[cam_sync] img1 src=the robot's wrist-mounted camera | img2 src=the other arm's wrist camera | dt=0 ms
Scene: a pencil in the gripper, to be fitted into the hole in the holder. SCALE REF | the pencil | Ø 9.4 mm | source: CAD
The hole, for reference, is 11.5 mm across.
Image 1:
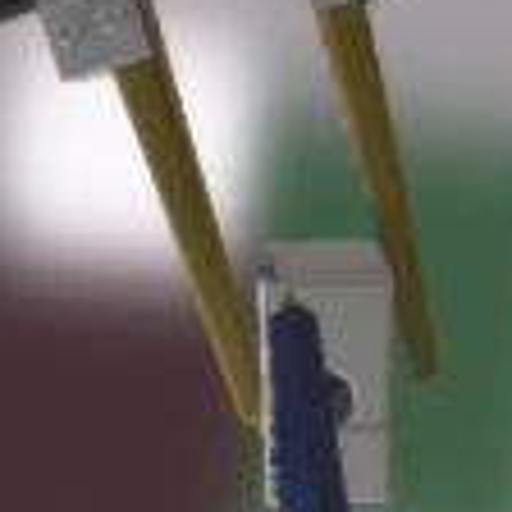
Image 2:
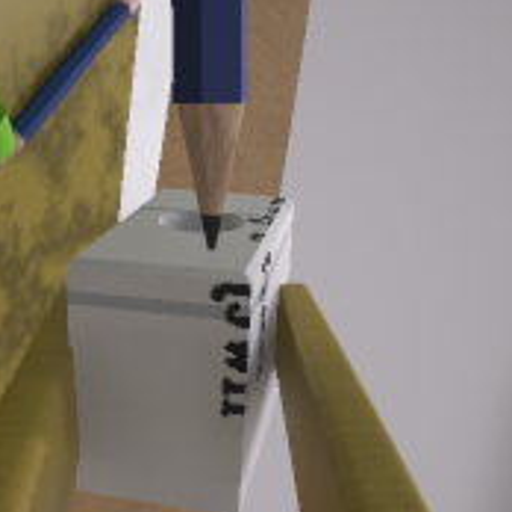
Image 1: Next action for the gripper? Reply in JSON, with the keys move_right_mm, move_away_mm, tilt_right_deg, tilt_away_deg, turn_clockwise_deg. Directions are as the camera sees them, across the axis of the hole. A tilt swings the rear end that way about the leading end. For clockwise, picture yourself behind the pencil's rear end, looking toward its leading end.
{"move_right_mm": 6.2, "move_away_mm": 21.3, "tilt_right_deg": -3, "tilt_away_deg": -5, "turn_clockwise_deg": 0}
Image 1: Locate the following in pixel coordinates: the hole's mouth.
(324, 401)
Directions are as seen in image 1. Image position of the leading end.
(288, 293)
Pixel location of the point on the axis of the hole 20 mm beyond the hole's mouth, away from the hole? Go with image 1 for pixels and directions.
(326, 440)
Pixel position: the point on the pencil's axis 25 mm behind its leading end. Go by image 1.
(294, 345)
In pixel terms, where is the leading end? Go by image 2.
(211, 249)
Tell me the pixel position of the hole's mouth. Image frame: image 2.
(201, 220)
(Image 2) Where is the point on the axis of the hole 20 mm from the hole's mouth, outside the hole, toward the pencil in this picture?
(204, 86)
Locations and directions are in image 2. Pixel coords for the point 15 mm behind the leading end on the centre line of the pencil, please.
(211, 124)
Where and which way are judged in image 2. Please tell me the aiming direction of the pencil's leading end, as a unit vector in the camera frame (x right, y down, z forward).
[0.01, 0.95, 0.30]
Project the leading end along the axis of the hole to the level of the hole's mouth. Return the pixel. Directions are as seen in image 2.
(211, 267)
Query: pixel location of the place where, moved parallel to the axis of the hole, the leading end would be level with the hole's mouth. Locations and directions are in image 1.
(288, 290)
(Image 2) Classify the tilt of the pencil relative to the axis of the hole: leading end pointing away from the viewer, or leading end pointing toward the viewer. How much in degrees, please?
6 deg toward
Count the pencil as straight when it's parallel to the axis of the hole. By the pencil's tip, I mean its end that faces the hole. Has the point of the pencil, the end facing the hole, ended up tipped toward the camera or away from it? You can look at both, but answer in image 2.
Toward the camera
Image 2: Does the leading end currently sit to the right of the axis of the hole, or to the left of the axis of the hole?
Right
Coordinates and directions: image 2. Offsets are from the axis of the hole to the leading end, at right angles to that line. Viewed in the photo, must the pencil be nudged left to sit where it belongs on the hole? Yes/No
Yes
